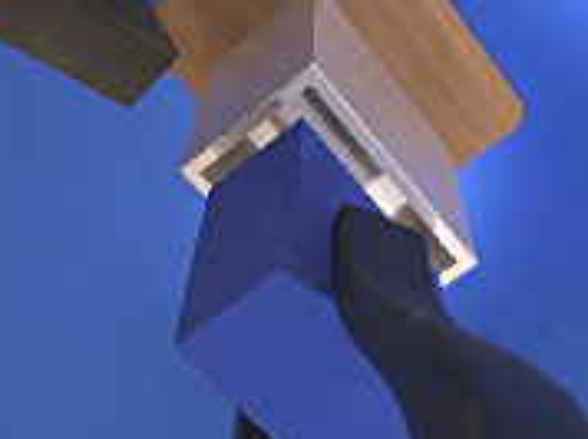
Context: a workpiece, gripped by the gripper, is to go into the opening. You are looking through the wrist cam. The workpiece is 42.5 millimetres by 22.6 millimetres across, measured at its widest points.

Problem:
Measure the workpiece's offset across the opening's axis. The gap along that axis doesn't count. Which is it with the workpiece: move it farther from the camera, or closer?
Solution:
Move it farther from the camera, 1 mm.

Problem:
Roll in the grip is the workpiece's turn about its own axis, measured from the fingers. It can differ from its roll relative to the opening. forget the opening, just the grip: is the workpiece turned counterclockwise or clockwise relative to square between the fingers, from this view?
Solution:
clockwise
